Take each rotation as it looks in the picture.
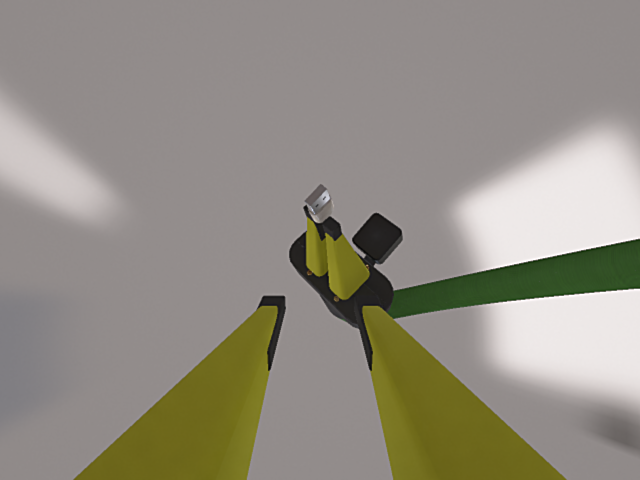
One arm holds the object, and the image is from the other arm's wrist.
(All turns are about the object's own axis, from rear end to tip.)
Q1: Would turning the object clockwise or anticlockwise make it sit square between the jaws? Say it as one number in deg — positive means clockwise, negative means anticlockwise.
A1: -1
